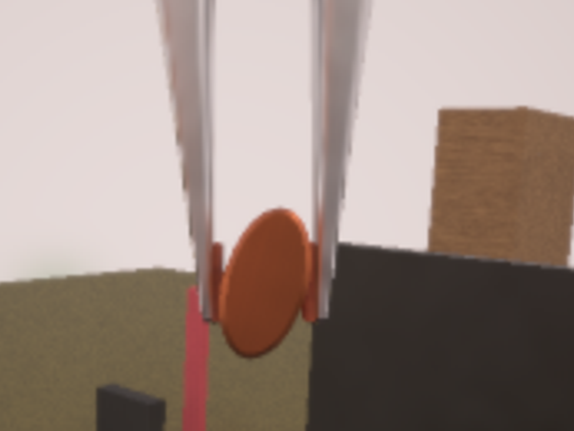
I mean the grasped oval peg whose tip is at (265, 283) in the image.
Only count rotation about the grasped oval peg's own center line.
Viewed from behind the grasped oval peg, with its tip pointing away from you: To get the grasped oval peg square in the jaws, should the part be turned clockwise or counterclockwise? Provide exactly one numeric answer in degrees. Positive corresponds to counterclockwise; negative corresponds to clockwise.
-16
